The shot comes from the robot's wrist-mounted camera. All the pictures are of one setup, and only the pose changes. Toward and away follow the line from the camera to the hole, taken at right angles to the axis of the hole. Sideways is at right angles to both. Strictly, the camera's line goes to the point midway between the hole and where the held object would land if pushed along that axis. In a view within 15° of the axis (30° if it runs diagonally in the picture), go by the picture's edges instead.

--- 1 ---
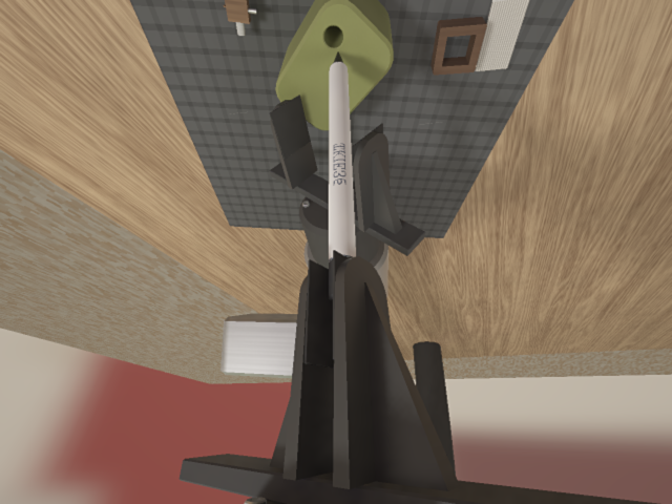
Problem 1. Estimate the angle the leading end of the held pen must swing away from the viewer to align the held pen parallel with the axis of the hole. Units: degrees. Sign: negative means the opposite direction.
4
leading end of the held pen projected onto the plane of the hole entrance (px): x=338, y=52

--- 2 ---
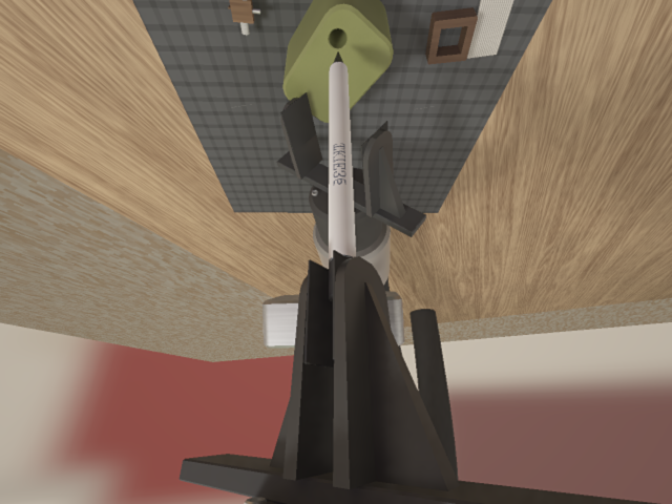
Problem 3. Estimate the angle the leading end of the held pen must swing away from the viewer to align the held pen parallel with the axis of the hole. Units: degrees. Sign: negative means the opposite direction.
0
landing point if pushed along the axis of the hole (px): x=337, y=39

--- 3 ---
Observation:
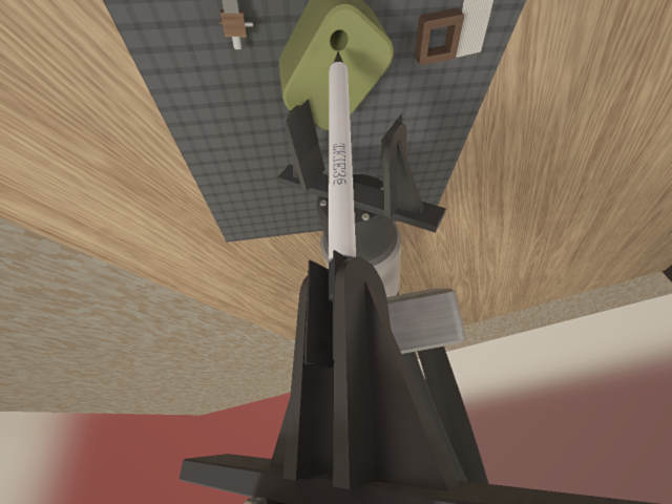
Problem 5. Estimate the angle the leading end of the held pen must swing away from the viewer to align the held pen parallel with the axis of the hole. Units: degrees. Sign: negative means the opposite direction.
1
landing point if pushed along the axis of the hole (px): x=335, y=44
